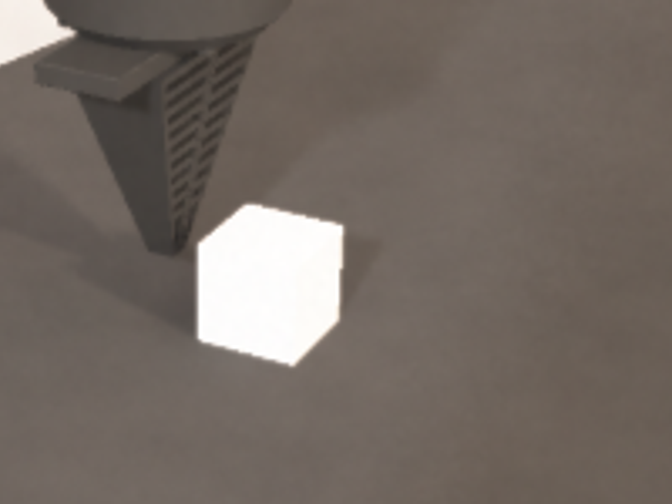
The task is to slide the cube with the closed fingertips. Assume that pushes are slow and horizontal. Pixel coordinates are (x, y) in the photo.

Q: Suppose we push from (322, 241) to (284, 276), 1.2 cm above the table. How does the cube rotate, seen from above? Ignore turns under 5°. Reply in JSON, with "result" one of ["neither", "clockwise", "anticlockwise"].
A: {"result": "neither"}
